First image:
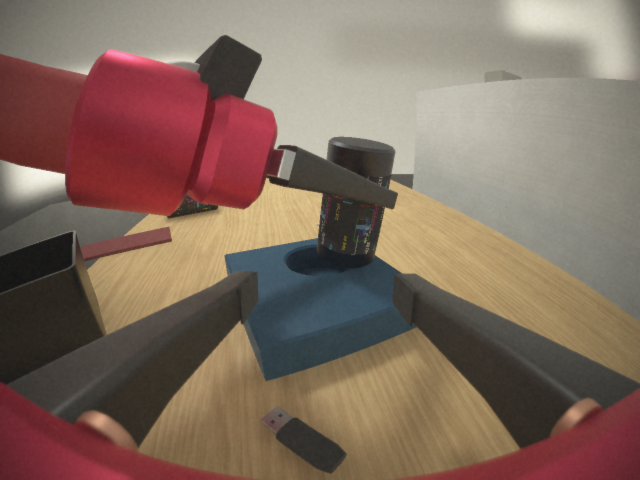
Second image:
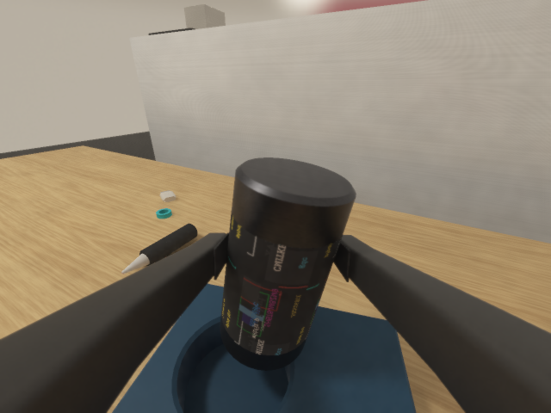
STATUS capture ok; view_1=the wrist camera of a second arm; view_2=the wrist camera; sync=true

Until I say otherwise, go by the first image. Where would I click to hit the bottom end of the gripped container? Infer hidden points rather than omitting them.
(345, 253)

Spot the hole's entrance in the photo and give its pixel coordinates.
(319, 258)

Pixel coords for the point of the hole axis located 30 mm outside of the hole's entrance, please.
(319, 224)

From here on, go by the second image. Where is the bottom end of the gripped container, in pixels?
(263, 327)

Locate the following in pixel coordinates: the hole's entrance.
(235, 362)

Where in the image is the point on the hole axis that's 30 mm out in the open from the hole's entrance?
(231, 322)

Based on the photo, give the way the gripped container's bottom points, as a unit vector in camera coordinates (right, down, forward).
[-0.17, 0.89, 0.43]

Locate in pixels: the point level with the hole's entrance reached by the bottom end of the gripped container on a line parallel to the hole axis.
(263, 332)

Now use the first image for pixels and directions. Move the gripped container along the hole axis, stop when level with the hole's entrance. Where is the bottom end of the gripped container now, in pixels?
(345, 258)

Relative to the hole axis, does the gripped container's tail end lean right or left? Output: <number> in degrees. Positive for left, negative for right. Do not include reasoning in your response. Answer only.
-6.3

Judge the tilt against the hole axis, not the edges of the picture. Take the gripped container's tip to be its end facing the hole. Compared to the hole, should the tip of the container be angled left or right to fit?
Right.

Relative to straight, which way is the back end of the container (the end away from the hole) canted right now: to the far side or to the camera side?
Camera side
